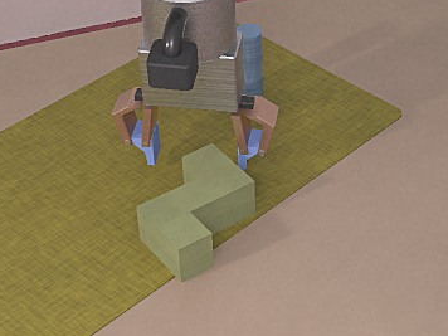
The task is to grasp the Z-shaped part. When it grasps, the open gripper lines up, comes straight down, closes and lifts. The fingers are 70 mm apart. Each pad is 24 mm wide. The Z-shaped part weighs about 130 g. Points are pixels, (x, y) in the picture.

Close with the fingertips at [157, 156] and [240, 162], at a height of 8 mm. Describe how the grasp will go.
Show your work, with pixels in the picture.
Way in: clear.
The fingers overlap it by 26 mm from their tips.
They meet a corner or a slope.
That's too steep for friction to hold.
Answer: It slips out as the fingers close.
